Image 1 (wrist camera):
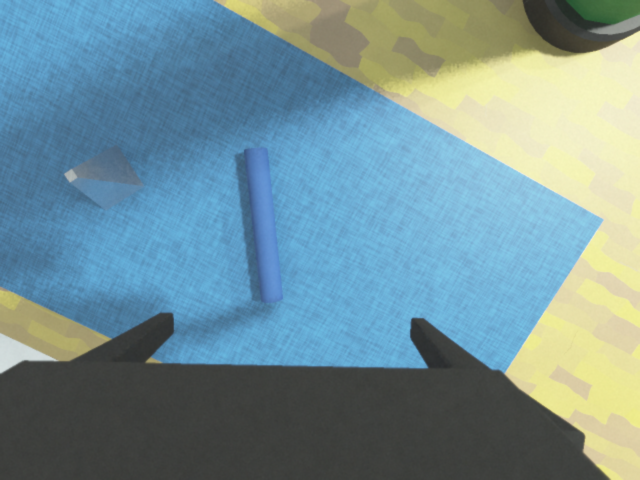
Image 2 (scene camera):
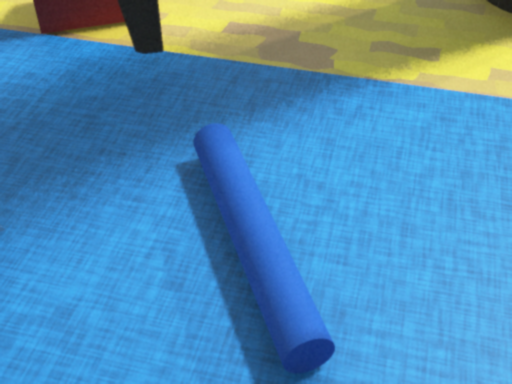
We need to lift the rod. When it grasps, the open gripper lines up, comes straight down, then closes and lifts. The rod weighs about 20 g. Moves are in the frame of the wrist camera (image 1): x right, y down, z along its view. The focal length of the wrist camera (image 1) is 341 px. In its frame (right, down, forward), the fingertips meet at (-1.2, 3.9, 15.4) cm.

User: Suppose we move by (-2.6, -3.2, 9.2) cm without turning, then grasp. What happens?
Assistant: It's held firmly, and lifts cleanly.
